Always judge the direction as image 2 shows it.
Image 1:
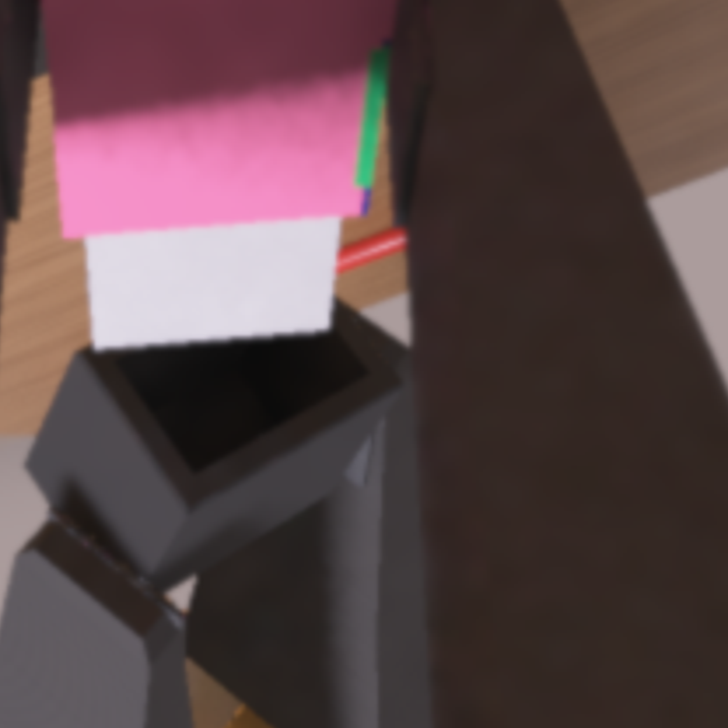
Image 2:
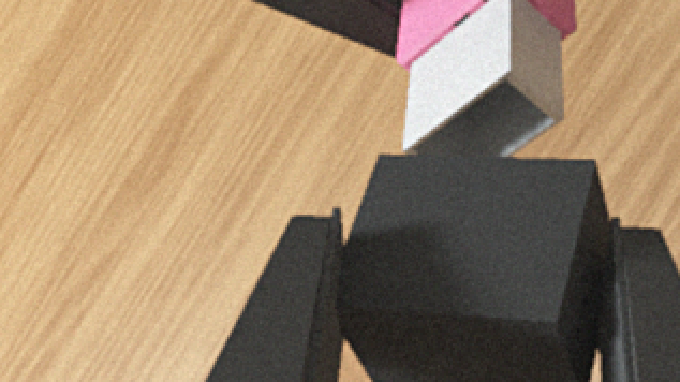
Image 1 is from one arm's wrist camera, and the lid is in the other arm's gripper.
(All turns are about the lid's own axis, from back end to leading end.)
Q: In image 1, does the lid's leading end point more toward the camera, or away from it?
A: Toward

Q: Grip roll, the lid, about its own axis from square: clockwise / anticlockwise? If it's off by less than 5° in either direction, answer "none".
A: Anticlockwise

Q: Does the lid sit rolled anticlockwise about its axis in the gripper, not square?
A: Yes
